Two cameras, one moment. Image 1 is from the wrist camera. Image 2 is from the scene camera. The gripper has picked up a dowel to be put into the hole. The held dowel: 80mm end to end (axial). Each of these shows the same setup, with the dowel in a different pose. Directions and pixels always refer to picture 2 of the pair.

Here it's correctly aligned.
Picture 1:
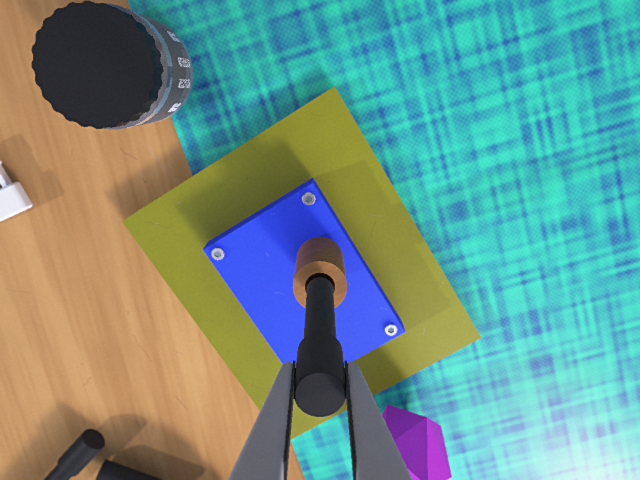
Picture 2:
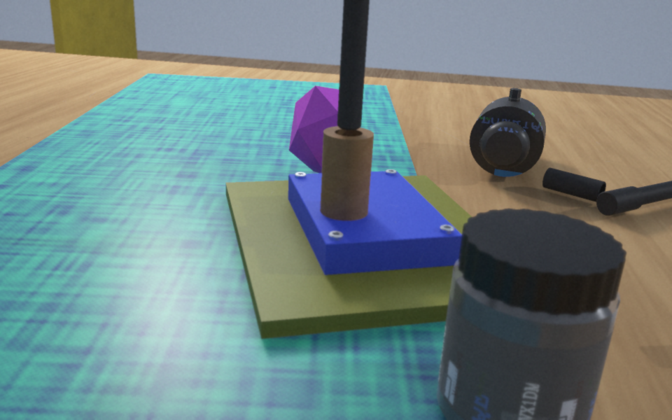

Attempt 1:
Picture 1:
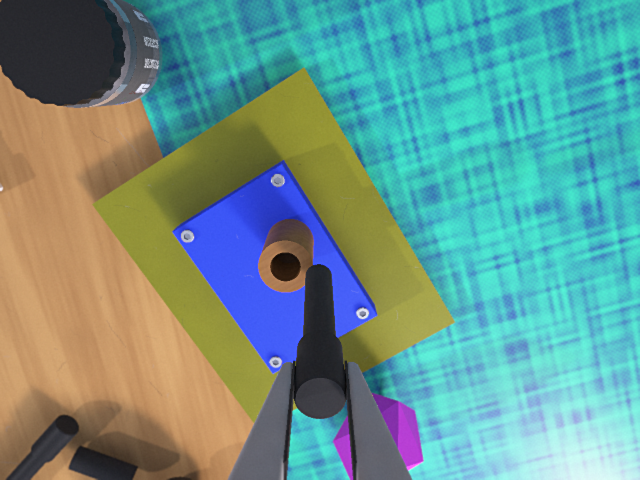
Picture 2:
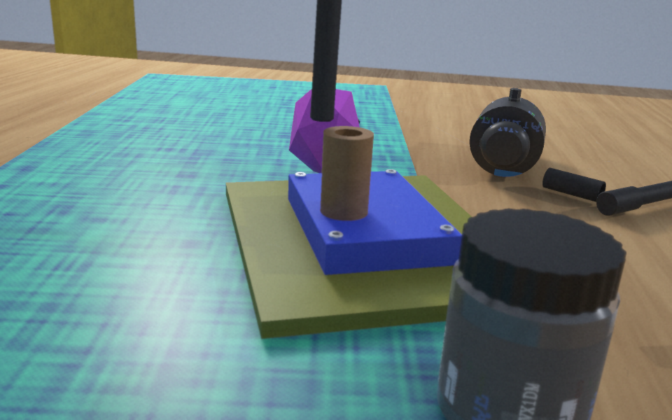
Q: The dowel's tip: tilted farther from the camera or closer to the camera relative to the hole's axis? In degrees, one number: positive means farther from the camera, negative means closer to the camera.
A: -5
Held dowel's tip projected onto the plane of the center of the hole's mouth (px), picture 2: (321, 127)

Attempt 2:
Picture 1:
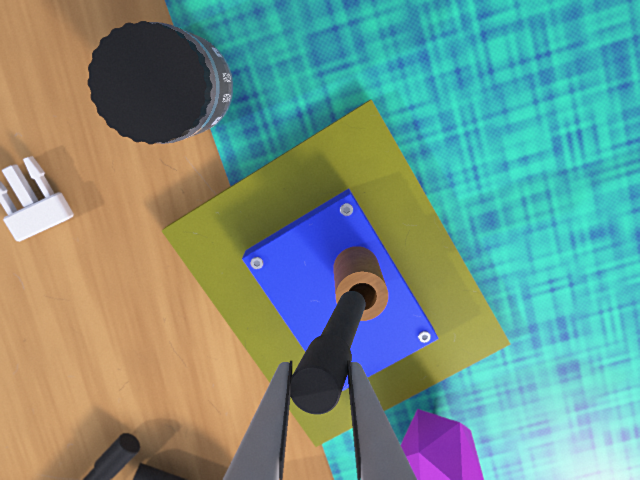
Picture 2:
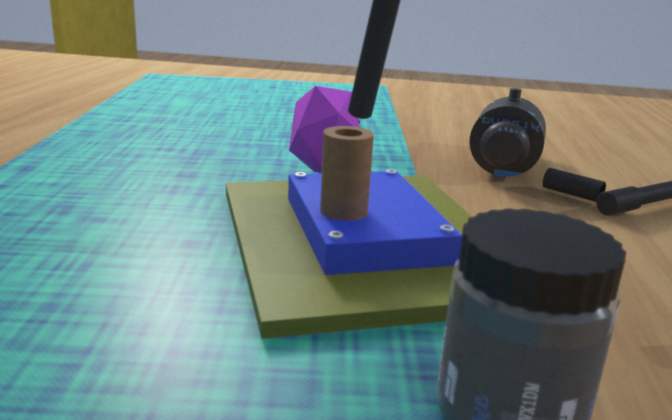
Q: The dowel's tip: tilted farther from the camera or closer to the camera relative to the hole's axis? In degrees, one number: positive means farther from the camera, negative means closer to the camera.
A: 7
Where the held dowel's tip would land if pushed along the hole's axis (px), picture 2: (358, 134)

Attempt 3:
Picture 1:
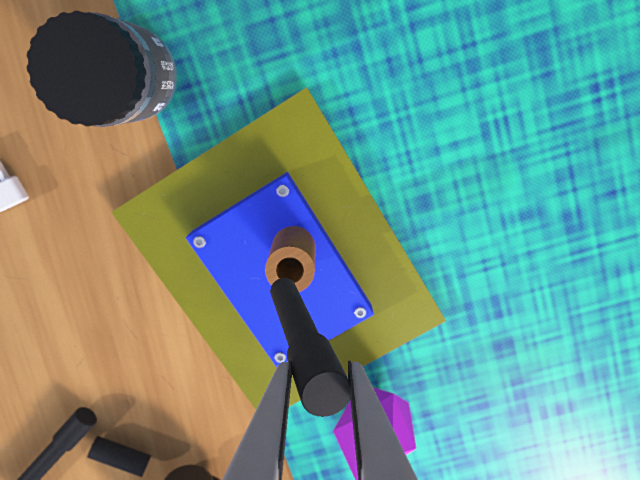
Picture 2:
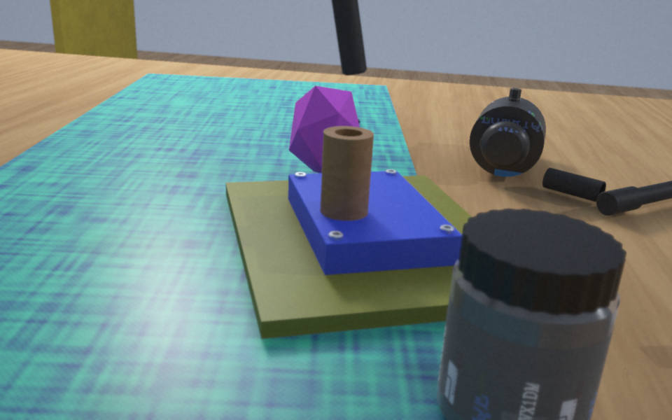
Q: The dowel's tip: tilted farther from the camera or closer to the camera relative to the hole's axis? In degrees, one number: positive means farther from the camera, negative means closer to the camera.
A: -4
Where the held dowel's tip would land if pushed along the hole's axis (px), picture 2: (351, 133)

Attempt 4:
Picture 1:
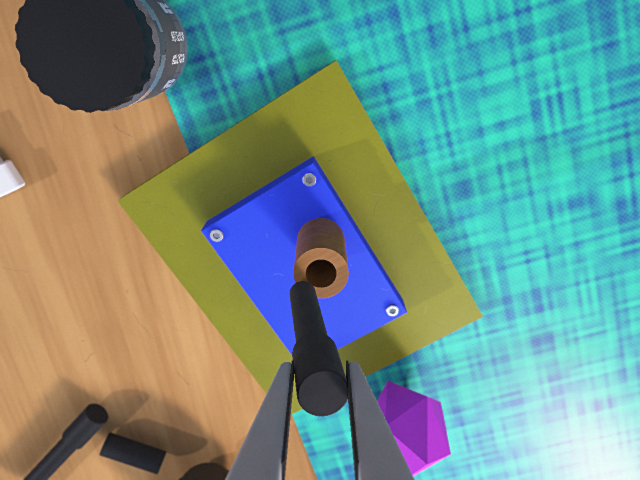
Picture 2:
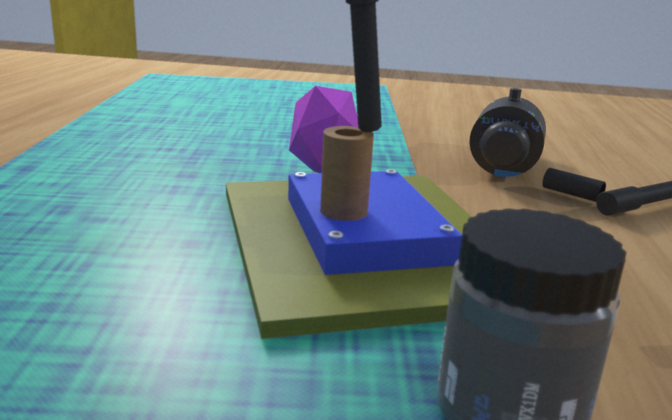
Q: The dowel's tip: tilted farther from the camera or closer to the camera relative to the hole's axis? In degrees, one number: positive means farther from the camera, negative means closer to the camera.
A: 5
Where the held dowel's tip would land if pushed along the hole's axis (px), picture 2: (369, 130)
